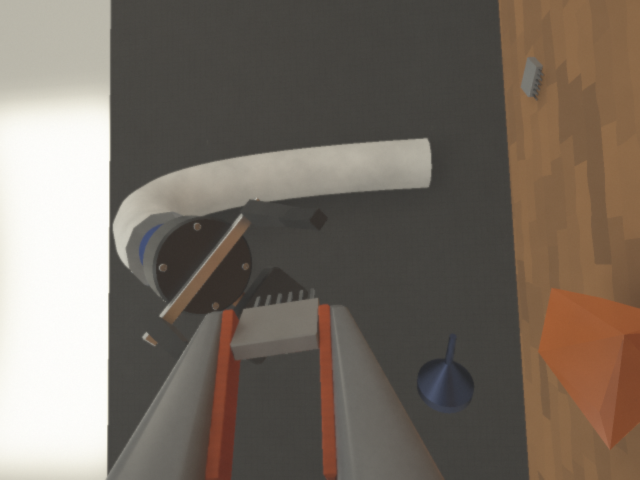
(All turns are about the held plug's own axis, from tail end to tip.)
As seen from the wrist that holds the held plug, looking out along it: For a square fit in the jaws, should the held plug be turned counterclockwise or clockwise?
Clockwise
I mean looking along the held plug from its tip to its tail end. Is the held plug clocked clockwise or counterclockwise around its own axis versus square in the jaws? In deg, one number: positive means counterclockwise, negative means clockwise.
-6
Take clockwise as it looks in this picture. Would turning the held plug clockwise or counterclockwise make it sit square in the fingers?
Clockwise
